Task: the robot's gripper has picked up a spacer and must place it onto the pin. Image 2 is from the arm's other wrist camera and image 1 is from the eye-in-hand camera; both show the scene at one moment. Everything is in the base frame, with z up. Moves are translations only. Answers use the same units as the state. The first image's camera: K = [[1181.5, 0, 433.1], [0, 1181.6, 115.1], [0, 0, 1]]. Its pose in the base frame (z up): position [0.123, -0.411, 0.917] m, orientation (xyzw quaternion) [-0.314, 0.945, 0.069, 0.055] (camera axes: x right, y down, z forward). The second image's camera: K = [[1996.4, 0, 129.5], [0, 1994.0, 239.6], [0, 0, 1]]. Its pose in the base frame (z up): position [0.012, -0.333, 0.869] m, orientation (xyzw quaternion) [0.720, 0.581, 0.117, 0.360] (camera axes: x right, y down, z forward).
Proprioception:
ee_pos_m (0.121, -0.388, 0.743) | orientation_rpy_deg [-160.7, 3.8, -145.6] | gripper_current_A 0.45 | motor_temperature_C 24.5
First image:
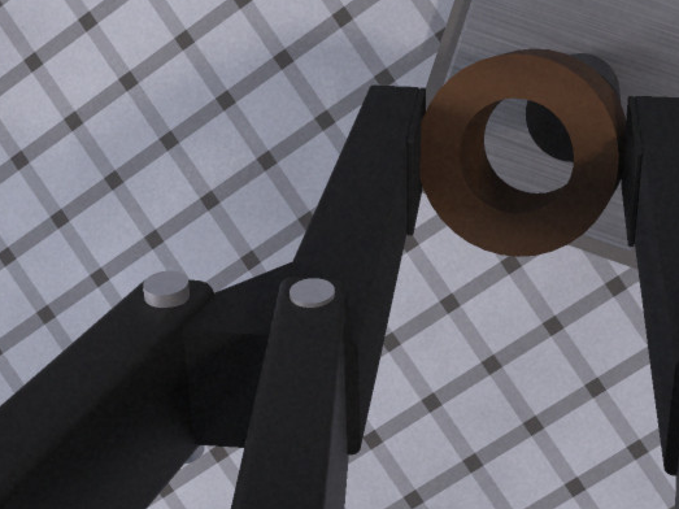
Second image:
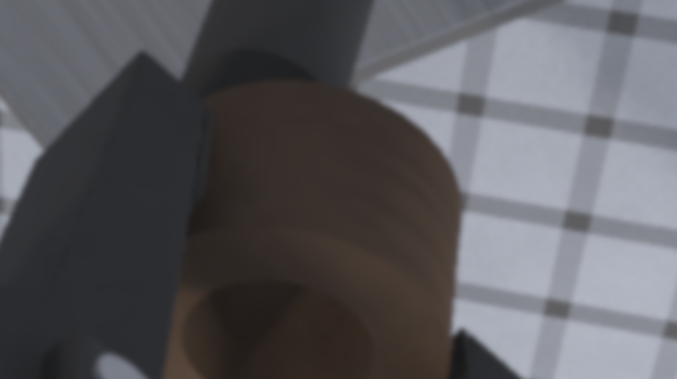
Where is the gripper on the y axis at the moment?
-0.388
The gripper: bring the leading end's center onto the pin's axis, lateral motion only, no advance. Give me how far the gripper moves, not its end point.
(-0.002, -0.006, 0.000)
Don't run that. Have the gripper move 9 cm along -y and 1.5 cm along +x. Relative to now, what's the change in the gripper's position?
(0.015, -0.090, 0.000)
